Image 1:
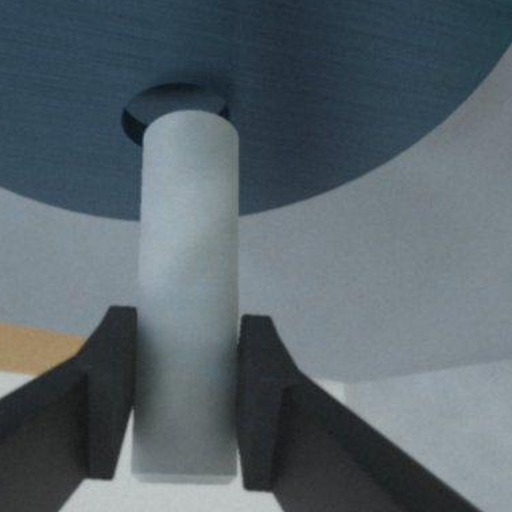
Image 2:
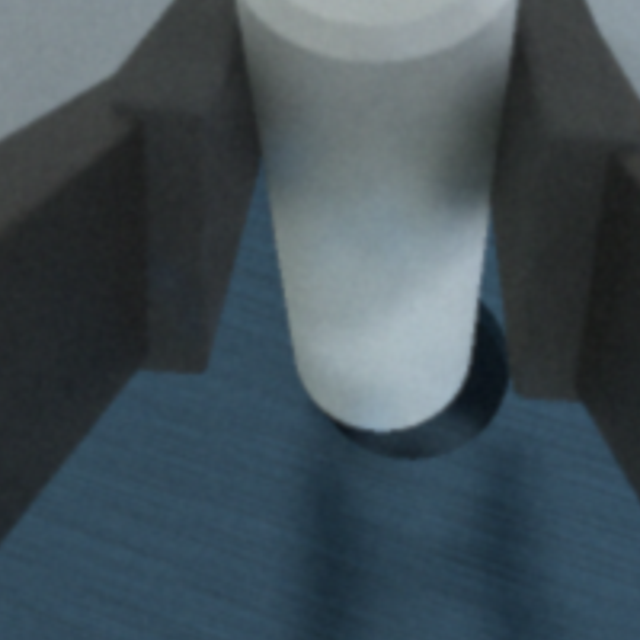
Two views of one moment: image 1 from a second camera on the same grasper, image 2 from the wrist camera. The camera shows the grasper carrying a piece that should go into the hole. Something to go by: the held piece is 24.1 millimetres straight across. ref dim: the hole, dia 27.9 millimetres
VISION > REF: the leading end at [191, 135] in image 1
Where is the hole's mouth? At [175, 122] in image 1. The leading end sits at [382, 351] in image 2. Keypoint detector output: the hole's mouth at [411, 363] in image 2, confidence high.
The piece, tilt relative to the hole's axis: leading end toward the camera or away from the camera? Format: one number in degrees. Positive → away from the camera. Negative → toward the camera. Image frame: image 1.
0

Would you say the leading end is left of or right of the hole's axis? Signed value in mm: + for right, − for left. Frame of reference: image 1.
3.8

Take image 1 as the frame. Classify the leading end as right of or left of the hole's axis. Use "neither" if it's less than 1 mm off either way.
Right

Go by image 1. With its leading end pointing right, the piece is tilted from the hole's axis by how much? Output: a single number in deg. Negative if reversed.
3
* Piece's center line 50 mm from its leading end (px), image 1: [187, 324]
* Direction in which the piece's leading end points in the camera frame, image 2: [0.03, 0.54, 0.84]
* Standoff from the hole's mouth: 3.9 mm
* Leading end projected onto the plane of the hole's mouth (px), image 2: [383, 362]
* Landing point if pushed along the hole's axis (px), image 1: [190, 121]
